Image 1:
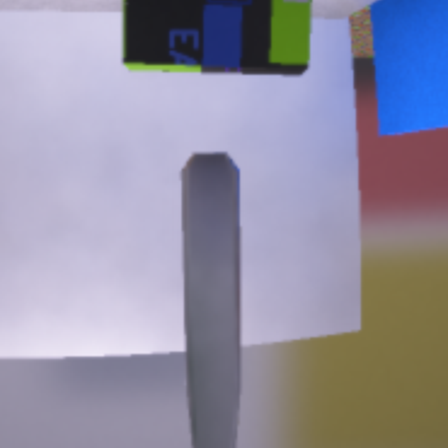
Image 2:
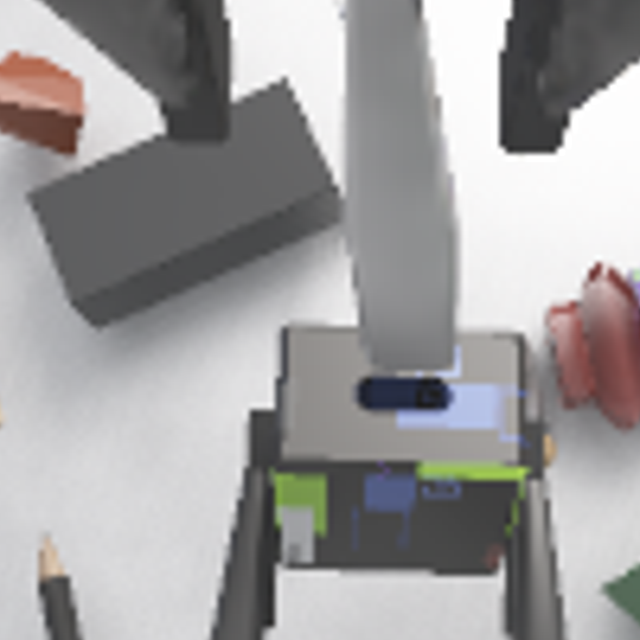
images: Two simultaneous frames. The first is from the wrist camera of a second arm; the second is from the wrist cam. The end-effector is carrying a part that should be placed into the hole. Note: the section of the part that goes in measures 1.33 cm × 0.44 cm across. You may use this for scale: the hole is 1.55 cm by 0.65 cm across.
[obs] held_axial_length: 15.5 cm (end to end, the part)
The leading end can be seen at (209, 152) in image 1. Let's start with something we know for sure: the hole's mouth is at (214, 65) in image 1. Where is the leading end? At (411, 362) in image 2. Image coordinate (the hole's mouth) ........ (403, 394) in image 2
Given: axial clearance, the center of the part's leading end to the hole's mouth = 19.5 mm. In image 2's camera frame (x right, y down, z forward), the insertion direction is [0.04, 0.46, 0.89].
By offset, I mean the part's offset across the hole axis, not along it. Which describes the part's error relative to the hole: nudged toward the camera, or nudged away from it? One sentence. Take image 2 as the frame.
It's nudged toward the camera.
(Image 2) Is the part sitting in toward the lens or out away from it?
in
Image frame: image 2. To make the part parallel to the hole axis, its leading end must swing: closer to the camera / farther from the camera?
closer
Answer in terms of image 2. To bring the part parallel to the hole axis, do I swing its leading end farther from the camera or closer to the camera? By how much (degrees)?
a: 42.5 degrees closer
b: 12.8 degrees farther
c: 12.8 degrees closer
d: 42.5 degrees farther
c
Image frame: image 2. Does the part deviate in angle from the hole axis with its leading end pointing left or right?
right
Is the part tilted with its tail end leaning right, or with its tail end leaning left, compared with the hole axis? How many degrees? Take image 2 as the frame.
2.5 degrees left
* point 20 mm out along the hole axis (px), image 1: (211, 149)
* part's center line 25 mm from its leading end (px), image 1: (211, 259)
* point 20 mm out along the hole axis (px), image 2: (409, 332)
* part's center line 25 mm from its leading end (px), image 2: (407, 311)
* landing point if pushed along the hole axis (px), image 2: (405, 421)
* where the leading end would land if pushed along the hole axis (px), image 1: (212, 68)
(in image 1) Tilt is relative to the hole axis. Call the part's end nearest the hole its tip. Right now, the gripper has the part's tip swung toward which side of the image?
Left
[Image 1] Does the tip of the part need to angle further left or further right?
Further right
